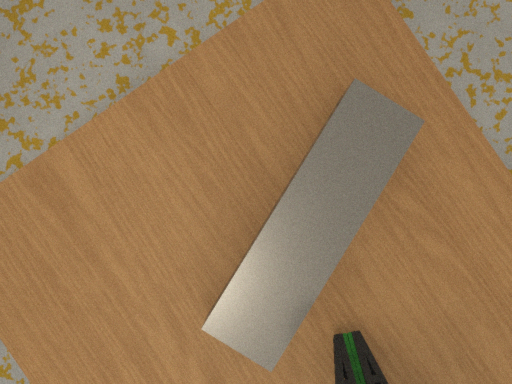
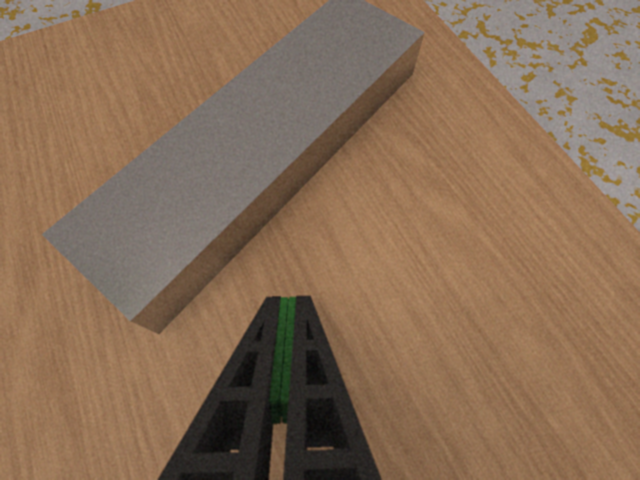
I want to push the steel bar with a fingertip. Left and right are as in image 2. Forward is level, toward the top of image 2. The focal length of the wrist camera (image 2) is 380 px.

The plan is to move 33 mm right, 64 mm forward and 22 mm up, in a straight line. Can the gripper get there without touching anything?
Yes.

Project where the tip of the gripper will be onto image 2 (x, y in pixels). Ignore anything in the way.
(391, 98)
